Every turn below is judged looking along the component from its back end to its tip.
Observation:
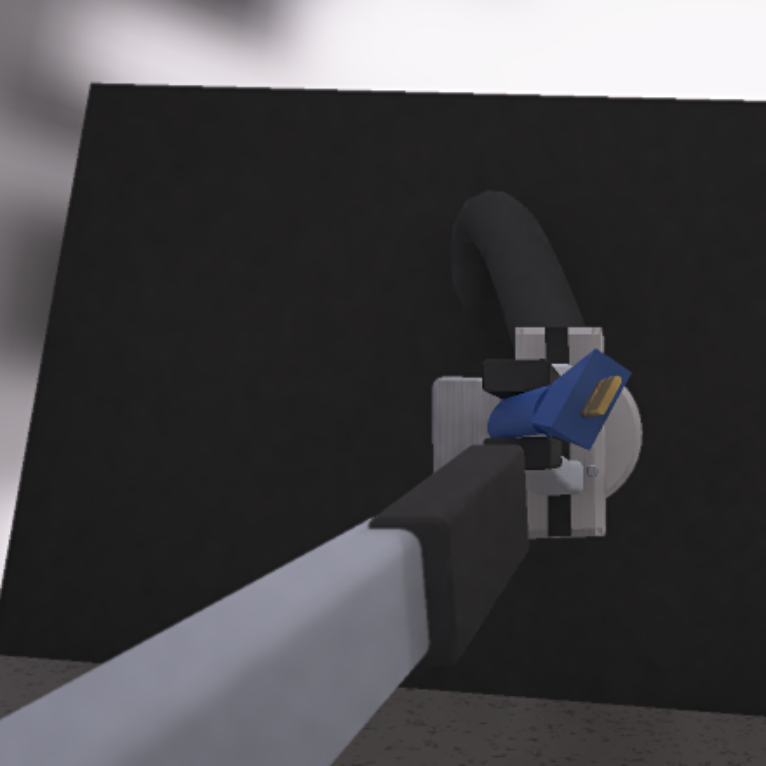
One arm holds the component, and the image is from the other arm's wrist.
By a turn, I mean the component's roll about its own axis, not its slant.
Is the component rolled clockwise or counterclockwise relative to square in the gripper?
Counterclockwise
